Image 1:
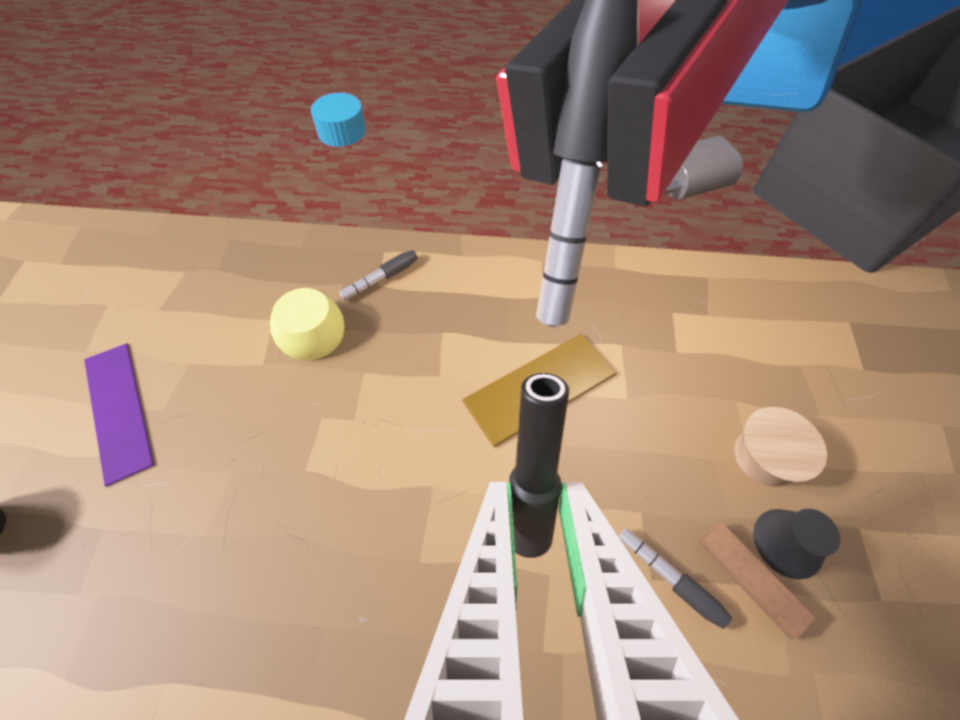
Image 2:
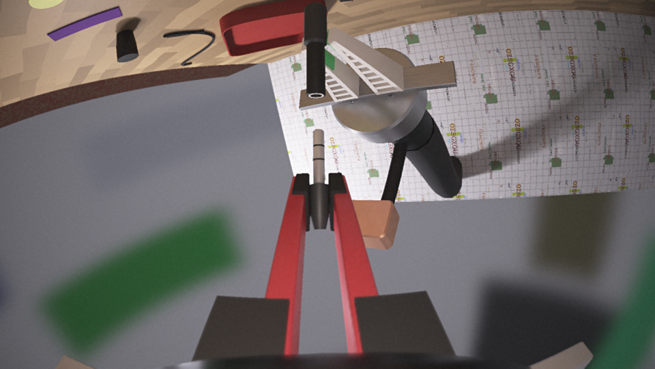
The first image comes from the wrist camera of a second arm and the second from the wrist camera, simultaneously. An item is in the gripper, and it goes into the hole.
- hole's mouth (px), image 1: [545, 387]
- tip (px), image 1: [552, 322]
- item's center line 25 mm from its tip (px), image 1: [577, 188]
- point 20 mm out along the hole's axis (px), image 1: [553, 310]
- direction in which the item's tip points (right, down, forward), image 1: [-0.10, 0.86, 0.50]
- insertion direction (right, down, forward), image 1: [0.00, 0.78, 0.62]
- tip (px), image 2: [318, 130]
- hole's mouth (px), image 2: [316, 95]
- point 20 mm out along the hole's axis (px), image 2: [316, 131]
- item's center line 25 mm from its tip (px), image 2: [319, 175]
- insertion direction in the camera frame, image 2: [-0.02, -1.00, -0.01]
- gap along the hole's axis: 19 mm
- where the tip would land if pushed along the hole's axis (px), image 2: [318, 96]
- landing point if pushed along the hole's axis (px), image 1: [544, 395]
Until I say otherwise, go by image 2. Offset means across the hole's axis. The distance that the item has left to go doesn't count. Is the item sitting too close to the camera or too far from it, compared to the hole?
Too far
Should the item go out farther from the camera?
No
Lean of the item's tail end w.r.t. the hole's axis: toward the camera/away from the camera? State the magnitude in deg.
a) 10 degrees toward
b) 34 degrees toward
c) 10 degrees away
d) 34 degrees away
a
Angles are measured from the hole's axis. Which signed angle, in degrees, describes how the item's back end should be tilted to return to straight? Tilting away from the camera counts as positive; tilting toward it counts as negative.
+10°
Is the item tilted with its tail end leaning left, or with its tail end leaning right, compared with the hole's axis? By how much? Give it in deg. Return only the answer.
0 degrees
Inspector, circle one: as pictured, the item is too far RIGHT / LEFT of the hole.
Right
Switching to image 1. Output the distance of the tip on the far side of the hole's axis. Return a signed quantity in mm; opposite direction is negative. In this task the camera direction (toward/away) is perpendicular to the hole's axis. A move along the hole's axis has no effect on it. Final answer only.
-3
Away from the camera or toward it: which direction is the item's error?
Toward the camera.
